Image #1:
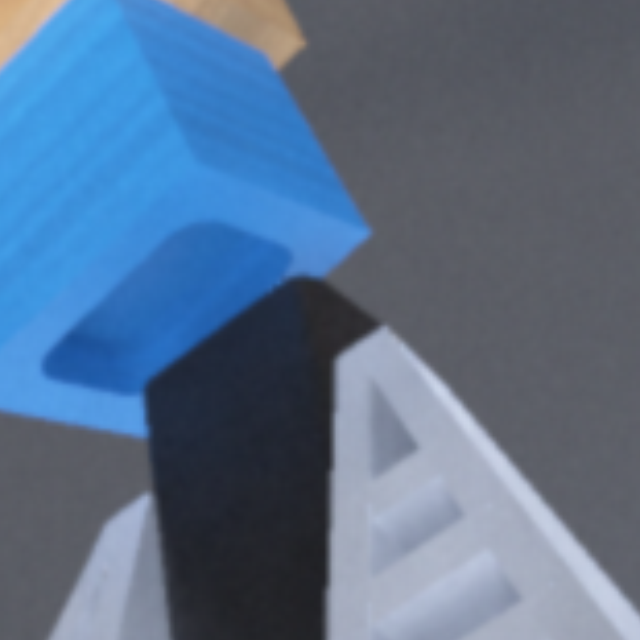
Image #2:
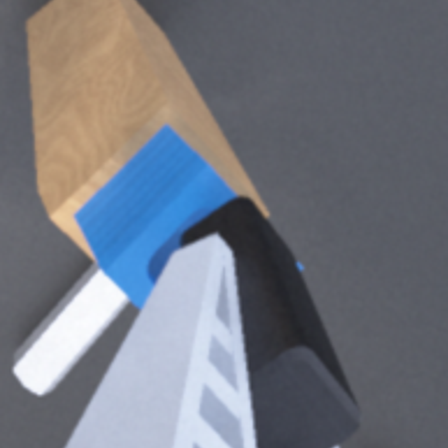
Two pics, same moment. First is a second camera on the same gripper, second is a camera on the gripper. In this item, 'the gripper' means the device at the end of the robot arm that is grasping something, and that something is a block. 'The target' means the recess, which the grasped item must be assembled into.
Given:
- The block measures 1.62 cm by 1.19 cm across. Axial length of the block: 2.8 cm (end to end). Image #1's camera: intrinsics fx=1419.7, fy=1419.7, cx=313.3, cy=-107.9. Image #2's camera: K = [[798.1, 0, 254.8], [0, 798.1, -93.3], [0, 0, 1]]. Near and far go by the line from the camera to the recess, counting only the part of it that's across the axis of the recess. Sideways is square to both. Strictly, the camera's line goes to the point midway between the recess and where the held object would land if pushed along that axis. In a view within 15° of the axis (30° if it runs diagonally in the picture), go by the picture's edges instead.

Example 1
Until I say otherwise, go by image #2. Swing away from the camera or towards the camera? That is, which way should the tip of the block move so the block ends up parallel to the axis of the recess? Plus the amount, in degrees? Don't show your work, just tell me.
away, 5°
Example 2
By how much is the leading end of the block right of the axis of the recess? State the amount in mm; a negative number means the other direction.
5.1
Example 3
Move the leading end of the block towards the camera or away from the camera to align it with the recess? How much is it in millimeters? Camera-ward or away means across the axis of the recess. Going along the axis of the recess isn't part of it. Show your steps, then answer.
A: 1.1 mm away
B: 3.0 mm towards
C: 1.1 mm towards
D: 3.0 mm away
Image #2: tip at [236, 246], recess at [208, 270]
Image #1: tip at [266, 357], recess at [169, 312]
Let g be the gap along the axis, d the offset away from image #2's camera, and s the offset to the right in image #2
s ≈ 5.1 mm
In image #2 it looks 0.2 mm out along the axis: 0.57 g + 0.82 d - 0.03 s = 0.2
In image #1 it looks 5.8 mm out along the axis: 0.85 g + 0.24 d + 0.46 s = 5.8
Solving: g = 4.9 mm, d = -3.0 mm
Final answer: D
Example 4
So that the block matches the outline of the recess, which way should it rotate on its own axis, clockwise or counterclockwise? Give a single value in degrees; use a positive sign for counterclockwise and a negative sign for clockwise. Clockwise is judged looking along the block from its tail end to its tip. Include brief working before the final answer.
Across its tip, its midline runs from [206, 267] to [266, 226]
Matched to the recess, that would run from [208, 268] to [265, 224]
So it's rolled about 4° clockwise
Final answer: 4
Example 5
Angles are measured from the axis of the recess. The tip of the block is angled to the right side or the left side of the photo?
It is angled to the right side.
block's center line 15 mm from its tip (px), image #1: [306, 545]
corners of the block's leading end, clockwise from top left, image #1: [144, 382], [299, 268], [386, 333], [236, 440]
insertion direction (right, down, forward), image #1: [-0.42, -0.60, 0.68]
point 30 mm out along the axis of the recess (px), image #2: [304, 394]
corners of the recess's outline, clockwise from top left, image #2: [205, 199], [273, 272], [211, 341], [138, 269]
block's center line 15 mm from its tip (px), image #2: [263, 327]
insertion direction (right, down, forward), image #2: [-0.42, -0.05, 0.91]
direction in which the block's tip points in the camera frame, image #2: [-0.25, -0.28, 0.93]
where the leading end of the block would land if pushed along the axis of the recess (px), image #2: [223, 231]
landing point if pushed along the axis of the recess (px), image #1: [240, 303]
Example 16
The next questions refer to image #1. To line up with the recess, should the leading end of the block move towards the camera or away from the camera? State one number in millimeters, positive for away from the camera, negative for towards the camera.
-3.3
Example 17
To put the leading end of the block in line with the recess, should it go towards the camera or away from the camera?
towards
